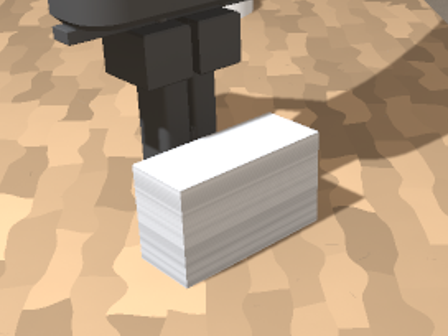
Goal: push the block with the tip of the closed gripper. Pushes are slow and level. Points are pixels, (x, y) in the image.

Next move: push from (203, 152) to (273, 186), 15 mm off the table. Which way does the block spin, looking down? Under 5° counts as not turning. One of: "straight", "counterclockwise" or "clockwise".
clockwise
